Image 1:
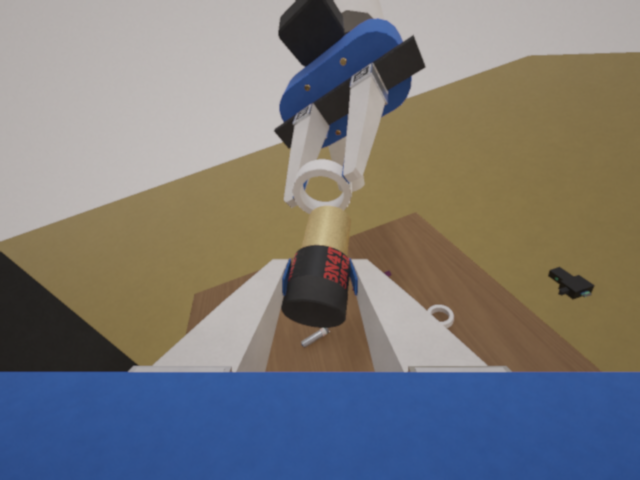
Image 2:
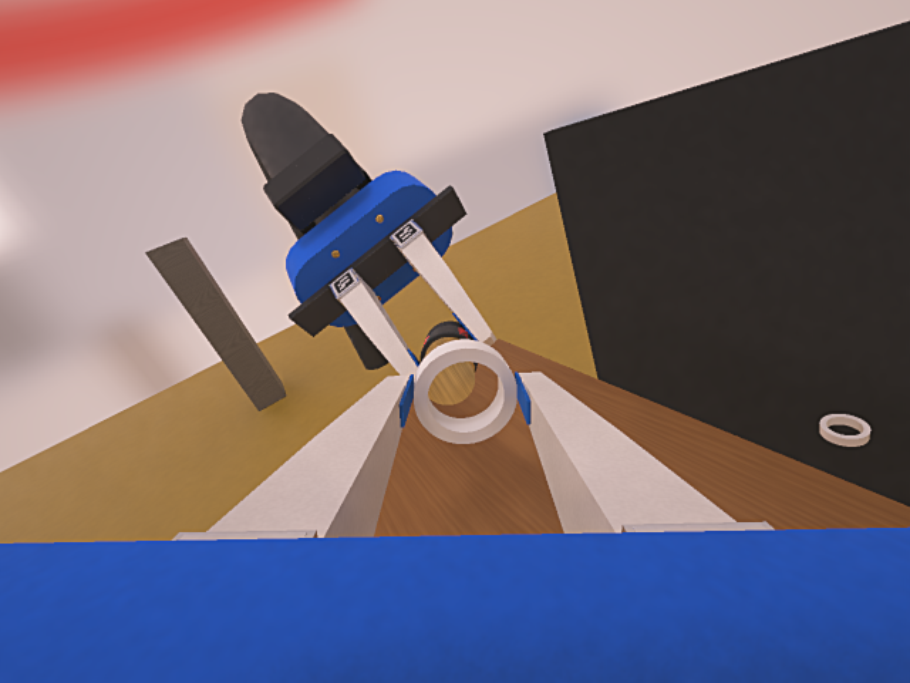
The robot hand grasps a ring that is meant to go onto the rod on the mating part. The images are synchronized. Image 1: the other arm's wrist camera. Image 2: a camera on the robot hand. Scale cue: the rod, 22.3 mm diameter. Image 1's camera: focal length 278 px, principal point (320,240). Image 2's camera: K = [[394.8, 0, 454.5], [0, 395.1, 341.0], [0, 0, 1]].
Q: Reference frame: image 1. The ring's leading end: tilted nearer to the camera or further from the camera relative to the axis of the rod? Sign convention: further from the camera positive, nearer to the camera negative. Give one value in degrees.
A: -6.8
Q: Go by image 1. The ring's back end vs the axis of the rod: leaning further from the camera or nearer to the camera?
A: further
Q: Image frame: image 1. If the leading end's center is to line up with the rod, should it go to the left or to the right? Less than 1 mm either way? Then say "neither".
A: right
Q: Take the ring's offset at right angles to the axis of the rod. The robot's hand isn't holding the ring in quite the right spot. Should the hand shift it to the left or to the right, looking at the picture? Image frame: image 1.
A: It should shift it to the right.
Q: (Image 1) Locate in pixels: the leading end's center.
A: (321,195)
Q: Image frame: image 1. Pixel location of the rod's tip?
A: (329,220)
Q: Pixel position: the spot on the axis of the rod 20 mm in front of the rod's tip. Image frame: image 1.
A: (334,194)
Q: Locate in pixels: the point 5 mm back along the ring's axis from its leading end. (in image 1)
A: (322,189)
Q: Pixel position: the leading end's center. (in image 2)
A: (462,385)
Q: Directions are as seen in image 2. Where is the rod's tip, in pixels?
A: (447,378)
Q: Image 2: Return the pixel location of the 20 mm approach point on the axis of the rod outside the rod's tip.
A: (445,397)
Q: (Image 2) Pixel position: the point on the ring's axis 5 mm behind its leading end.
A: (464,391)
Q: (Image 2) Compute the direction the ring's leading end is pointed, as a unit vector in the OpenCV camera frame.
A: [-0.09, -0.30, 0.95]
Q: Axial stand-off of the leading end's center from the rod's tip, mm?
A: 19.2 mm
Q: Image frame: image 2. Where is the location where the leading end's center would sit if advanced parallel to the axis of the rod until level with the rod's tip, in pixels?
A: (462,369)
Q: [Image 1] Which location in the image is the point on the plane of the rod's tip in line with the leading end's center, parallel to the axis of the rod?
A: (316,219)
